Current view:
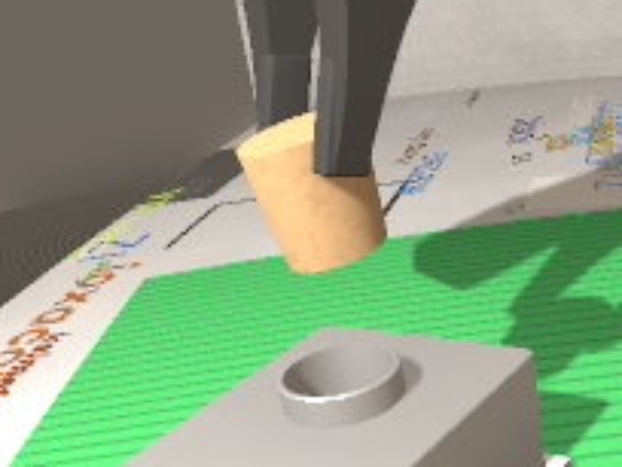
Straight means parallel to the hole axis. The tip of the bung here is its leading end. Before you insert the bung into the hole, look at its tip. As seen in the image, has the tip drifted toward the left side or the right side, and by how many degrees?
The right side, 7.8 degrees
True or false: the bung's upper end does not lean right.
true
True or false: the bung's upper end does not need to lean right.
false
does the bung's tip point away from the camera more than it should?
yes
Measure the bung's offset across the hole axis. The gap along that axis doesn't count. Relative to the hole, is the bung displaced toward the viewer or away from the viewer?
Away from the viewer
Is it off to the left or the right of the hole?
right
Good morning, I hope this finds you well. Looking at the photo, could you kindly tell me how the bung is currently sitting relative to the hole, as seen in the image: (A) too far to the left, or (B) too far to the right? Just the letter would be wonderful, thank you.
B
